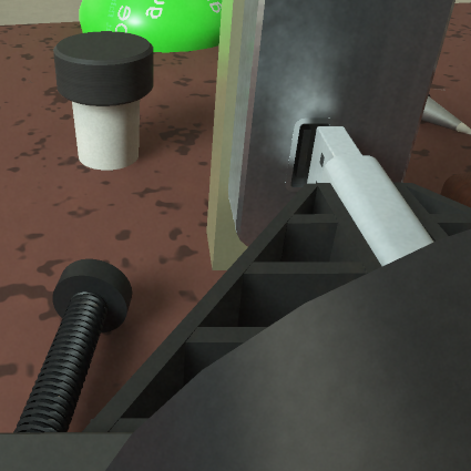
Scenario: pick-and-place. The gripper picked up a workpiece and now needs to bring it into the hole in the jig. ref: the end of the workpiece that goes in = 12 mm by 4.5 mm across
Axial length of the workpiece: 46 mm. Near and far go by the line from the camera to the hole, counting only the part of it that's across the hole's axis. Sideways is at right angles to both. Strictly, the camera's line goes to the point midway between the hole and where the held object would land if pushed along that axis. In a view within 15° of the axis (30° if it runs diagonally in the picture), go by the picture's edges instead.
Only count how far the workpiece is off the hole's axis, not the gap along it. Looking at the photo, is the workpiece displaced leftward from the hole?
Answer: No
